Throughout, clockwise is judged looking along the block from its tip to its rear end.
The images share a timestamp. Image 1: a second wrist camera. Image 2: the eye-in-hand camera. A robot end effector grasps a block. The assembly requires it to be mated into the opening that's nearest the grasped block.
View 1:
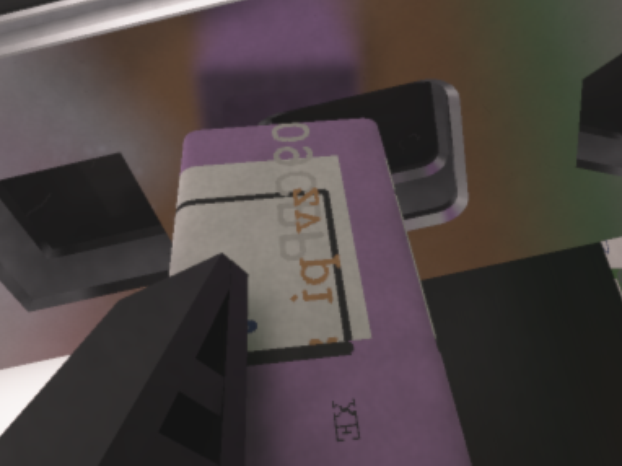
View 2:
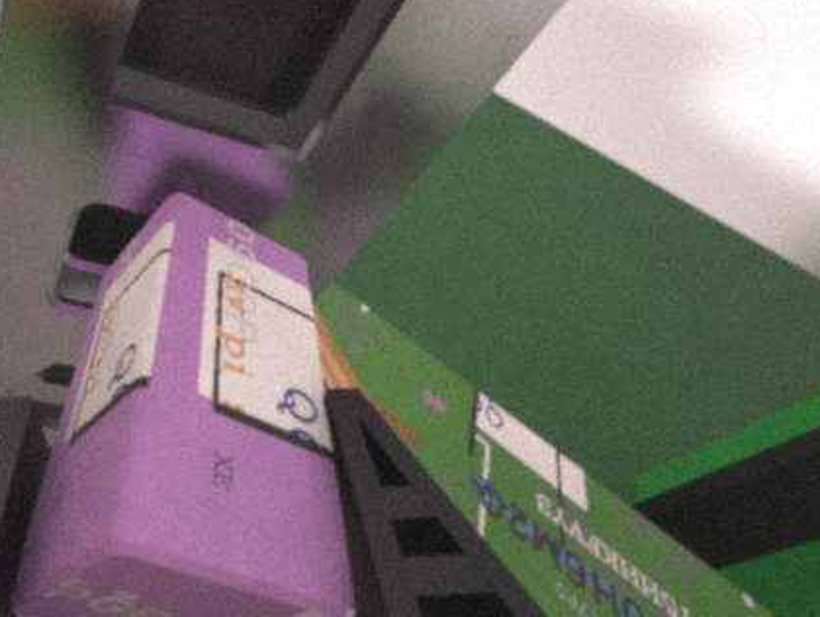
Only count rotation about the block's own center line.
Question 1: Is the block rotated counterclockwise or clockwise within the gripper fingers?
counterclockwise
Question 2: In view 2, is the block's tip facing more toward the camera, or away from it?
away
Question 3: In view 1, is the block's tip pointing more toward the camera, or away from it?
away
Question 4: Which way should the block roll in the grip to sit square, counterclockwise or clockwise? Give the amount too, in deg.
clockwise, 32 degrees
